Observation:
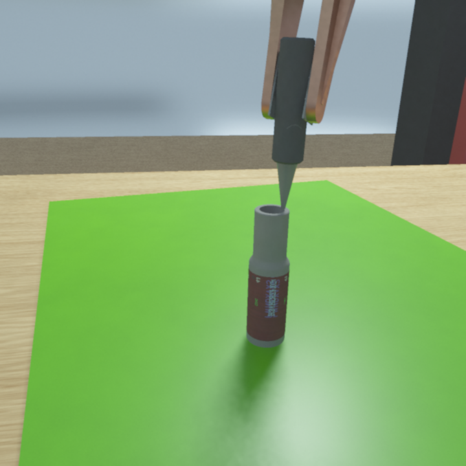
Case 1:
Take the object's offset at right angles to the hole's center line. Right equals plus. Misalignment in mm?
5 mm
